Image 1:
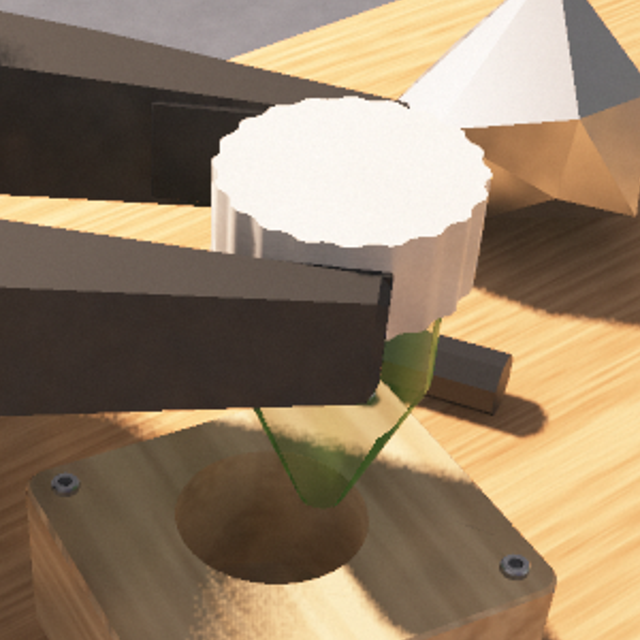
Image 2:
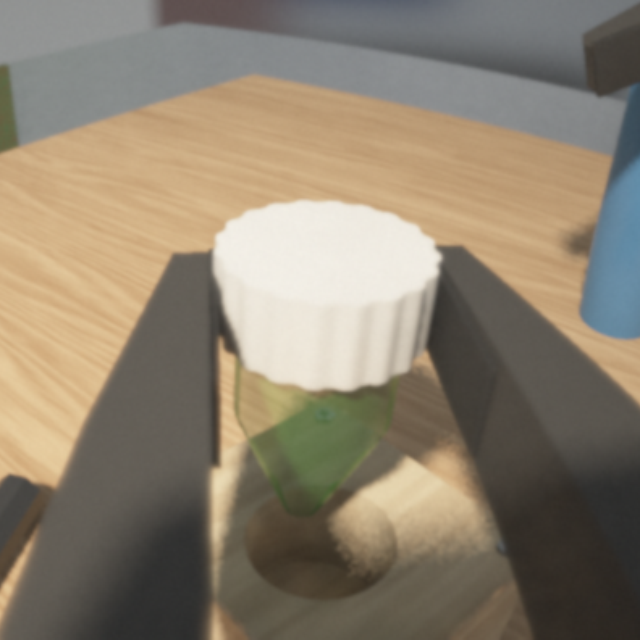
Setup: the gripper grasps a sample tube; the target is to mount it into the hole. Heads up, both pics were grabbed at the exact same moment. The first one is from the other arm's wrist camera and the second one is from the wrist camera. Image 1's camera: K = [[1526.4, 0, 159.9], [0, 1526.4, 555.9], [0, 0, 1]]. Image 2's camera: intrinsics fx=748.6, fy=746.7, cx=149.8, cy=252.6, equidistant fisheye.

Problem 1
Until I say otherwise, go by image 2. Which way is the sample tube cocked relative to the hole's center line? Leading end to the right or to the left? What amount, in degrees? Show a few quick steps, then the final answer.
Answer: Leading end at (301, 504)
50 mm back along its center line: (326, 268)
If it were straight, that would be at (319, 266)
The difference has a component of 7.3 px to the right
At about 6.74 px/mm, that's 7.3 / 6.74 = 1.1 mm
Its back end leans asin(1.1 / 50) = 1° that way, so its leading end points to the left
Answer: 1° left

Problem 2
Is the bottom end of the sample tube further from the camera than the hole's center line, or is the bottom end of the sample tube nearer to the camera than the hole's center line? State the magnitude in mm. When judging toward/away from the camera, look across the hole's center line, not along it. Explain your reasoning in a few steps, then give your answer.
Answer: Image 2: leading end at (301, 504), hole at (321, 539)
Image 1: leading end at (321, 492), hole at (271, 514)
Let g be the gap along the axis, d the offset away from image 2's camera, and s the offset to the right in image 2
s ≈ -4.5 mm
In image 2 it looks 6.1 mm out along the axis: 0.66 g + 0.75 d + 0.02 s = 6.1
In image 1 it looks 3.7 mm out along the axis: 0.73 g - 0.18 d - 0.66 s = 3.7
Solving: g = 2.5 mm, d = 6.1 mm
Answer: 6.1 mm further
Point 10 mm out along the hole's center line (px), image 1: (275, 463)
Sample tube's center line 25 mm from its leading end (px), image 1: (333, 356)
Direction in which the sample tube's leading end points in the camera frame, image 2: [0.04, 0.89, 0.46]
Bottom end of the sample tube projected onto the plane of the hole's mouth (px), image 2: (300, 514)
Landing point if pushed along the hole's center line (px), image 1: (319, 505)
